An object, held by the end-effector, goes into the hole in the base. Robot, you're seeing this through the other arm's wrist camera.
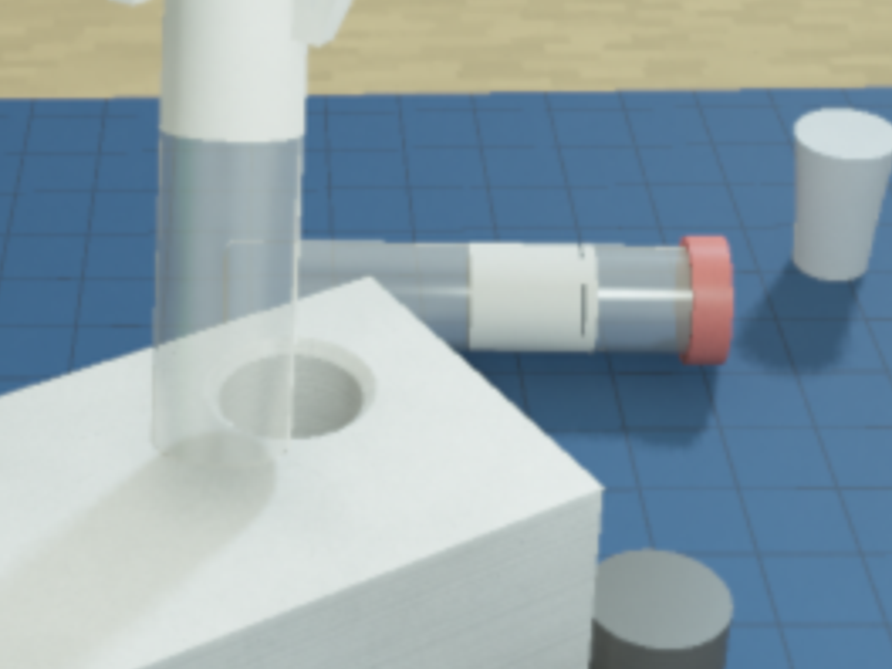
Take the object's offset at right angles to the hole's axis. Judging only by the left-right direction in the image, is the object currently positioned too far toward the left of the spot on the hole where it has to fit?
Yes
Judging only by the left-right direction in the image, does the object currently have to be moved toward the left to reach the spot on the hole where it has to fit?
No
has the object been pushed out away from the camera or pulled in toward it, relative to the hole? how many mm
pulled in toward the camera, 19.0 mm
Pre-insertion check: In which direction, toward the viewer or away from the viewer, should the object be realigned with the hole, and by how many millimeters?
Away from the viewer, 19.0 mm
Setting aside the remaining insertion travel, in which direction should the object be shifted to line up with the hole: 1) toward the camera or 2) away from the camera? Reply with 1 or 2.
2
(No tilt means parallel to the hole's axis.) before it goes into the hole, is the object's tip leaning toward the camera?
yes
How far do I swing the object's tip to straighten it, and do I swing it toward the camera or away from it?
22°, away from the camera
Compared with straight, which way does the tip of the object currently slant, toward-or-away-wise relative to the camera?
Toward the camera
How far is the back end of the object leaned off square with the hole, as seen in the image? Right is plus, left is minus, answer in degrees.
3°
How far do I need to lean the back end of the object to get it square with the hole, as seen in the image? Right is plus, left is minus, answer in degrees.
-3°
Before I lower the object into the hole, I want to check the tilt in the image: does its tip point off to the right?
No
